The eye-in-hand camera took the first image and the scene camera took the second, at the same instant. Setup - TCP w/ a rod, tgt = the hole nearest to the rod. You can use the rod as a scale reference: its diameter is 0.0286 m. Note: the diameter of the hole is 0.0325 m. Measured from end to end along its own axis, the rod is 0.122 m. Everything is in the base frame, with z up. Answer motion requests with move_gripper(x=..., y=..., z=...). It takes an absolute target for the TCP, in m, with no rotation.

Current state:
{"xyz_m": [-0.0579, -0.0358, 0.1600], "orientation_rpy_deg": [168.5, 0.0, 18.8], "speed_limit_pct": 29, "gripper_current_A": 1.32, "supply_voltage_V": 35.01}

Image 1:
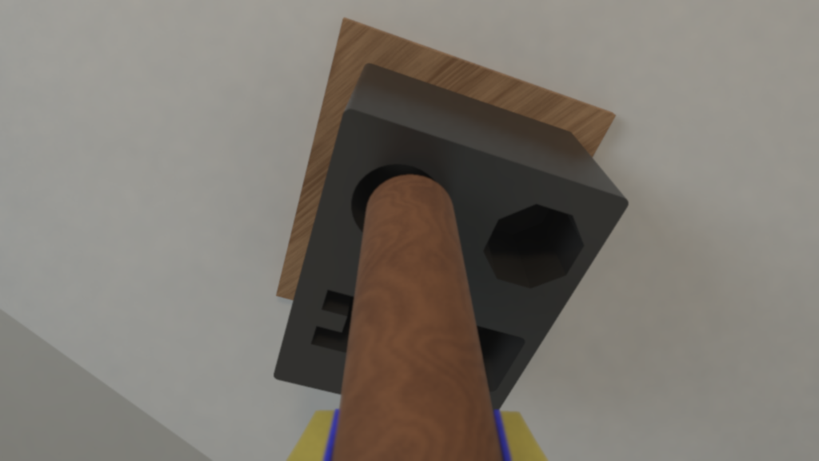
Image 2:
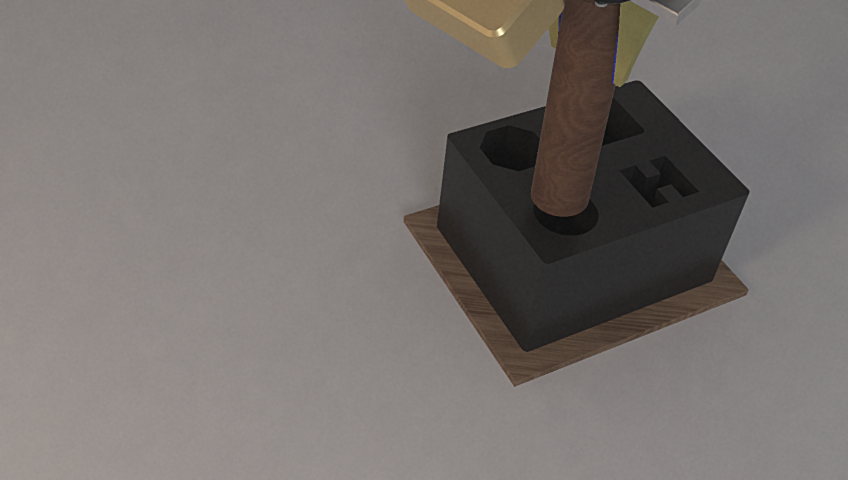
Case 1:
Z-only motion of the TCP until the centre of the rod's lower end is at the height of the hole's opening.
move_gripper(x=-0.0579, y=-0.0358, z=0.1528)
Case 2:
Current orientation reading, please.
[168.5, 0.0, 18.8]
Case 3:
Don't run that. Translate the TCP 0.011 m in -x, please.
move_gripper(x=-0.0689, y=-0.0358, z=0.1600)
